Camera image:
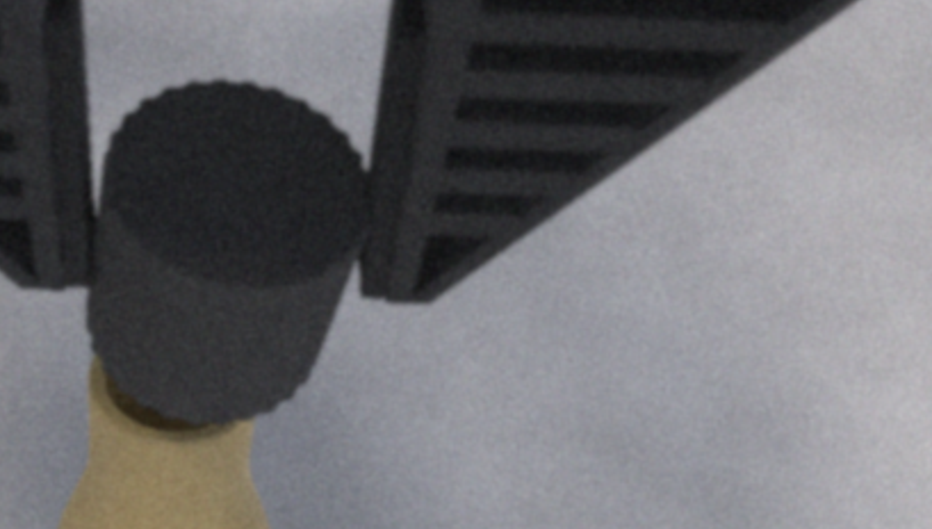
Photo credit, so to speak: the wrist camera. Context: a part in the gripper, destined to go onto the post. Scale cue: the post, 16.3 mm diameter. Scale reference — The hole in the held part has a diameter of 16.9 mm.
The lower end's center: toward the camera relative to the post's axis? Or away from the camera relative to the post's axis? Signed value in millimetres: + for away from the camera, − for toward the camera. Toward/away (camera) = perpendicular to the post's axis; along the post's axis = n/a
0
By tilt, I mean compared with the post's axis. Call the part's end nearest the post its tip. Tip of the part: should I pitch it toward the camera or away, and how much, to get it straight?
Toward, 6°
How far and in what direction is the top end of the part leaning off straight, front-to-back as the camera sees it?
6° toward the camera
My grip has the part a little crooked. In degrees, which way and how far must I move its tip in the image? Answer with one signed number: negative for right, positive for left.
-5°
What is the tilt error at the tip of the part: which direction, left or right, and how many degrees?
Left, 5°
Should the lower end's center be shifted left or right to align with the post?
left
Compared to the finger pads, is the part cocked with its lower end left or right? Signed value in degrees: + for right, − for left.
-8
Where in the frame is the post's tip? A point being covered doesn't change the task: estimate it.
(173, 376)
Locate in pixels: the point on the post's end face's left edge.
(88, 370)
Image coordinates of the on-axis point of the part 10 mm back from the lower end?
(221, 254)
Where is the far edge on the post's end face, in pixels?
(178, 313)
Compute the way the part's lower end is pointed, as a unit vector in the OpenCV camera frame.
[-0.15, 0.51, 0.84]
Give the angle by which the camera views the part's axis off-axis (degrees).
36
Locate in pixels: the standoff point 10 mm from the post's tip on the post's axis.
(177, 304)
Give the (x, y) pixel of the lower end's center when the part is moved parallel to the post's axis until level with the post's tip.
(199, 379)
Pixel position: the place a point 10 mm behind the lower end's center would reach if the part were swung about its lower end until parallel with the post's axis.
(210, 243)
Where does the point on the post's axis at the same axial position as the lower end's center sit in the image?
(177, 319)
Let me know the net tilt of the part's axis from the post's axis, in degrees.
8
